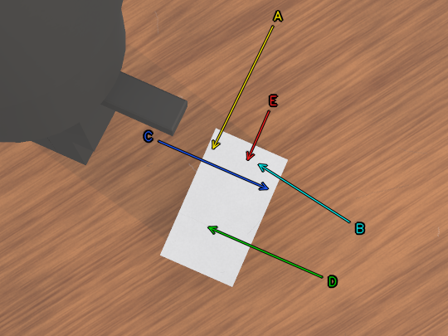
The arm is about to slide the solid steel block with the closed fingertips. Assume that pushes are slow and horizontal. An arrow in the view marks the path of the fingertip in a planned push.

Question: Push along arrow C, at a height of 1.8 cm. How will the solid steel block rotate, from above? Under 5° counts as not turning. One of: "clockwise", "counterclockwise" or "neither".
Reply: clockwise
